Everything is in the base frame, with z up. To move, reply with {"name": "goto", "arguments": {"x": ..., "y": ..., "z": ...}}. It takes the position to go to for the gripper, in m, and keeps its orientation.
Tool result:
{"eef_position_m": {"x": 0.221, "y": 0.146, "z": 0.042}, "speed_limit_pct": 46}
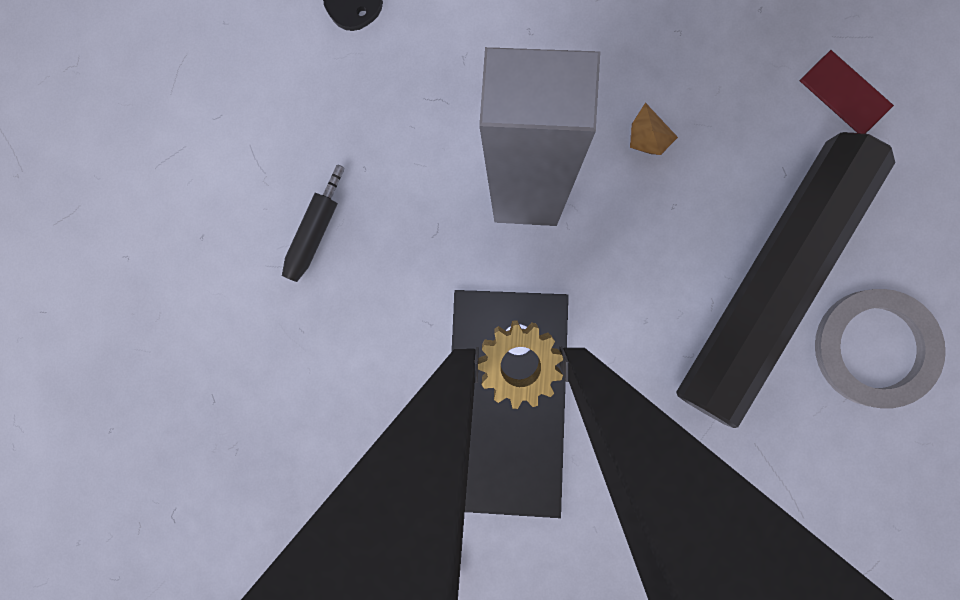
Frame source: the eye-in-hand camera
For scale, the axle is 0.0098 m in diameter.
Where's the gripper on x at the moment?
0.221
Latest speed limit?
46%
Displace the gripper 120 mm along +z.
{"name": "goto", "arguments": {"x": 0.221, "y": 0.146, "z": 0.162}}
